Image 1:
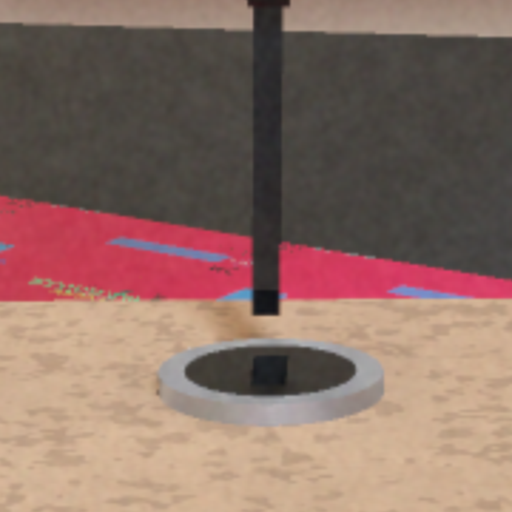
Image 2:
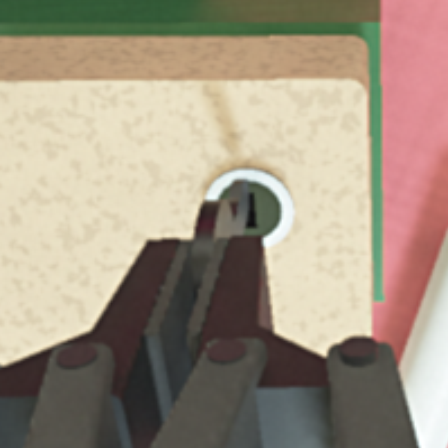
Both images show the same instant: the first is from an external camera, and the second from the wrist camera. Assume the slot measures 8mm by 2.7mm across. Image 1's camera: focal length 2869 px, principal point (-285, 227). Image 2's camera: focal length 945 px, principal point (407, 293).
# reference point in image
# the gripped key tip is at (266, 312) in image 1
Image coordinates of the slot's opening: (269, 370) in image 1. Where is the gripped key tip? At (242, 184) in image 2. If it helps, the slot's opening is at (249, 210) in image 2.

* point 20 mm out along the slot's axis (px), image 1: (264, 125)
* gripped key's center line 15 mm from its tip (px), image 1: (267, 133)
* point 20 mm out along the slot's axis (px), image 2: (236, 257)
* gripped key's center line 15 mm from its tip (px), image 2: (234, 217)
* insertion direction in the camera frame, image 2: [-0.03, -0.51, 0.86]
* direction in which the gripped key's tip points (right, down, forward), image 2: [-0.05, -0.51, 0.86]
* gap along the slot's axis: 3 mm
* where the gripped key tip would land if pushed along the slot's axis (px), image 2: (244, 178)
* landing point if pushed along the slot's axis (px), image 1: (266, 344)
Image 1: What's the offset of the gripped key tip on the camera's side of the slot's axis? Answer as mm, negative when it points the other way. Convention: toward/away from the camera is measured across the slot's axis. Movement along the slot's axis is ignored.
-7
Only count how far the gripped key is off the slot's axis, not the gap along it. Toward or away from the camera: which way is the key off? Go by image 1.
Away from the camera
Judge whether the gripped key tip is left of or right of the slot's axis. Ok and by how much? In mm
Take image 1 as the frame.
0 mm
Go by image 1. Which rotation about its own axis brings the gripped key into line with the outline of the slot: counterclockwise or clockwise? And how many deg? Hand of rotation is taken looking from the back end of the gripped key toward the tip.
clockwise, 1 deg
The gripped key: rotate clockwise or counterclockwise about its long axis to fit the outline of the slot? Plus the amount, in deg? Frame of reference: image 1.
clockwise, 1 deg
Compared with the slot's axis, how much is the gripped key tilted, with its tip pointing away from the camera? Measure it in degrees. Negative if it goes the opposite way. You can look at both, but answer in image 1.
0
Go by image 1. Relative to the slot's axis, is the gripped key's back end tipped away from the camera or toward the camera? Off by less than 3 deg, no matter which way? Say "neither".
neither
